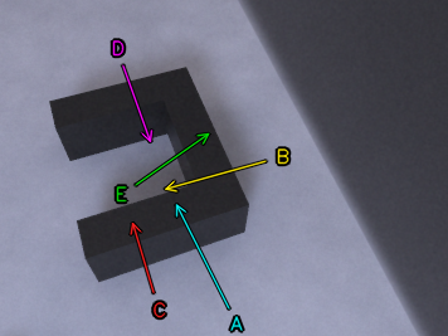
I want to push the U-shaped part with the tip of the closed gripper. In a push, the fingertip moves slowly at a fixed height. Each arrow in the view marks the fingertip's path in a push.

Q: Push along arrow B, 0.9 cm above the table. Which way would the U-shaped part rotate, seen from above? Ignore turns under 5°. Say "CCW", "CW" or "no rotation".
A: CW

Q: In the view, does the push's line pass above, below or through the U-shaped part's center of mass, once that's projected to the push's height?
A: Below it

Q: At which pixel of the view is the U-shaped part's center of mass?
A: [159, 162]

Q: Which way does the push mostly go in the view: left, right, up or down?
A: left

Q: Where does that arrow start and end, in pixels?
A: From [265, 161] to [165, 189]
